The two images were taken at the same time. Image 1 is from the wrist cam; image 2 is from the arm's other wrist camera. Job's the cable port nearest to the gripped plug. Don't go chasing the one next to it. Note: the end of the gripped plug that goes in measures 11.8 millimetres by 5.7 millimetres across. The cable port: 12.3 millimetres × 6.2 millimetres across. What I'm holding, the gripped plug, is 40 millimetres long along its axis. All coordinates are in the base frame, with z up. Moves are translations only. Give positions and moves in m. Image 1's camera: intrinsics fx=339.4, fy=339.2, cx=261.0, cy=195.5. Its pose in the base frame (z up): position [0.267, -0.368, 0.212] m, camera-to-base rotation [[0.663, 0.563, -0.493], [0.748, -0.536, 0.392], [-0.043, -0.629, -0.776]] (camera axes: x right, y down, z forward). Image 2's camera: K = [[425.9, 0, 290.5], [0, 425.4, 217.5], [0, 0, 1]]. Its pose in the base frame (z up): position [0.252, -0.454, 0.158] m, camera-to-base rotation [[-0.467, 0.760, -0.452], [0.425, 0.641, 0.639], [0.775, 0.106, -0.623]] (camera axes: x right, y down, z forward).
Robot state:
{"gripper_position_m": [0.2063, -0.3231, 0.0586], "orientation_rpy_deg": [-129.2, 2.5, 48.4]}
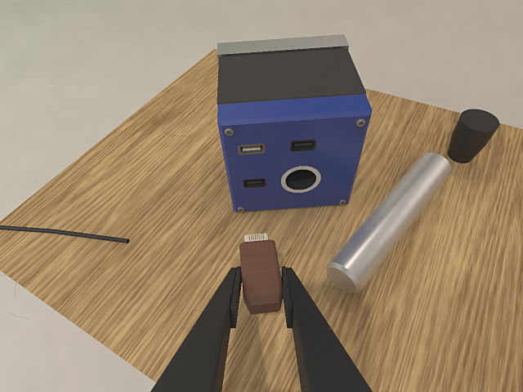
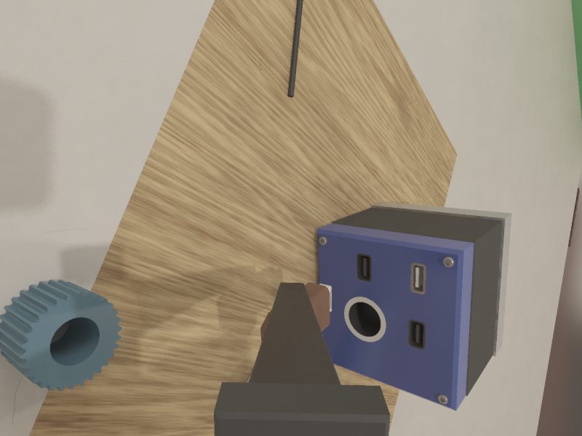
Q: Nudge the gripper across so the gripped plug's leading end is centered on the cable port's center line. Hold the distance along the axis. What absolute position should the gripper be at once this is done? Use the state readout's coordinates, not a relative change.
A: [0.2067, -0.3226, 0.0527]

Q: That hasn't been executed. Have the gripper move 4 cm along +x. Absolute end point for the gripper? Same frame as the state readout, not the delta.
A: [0.2463, -0.3231, 0.0586]
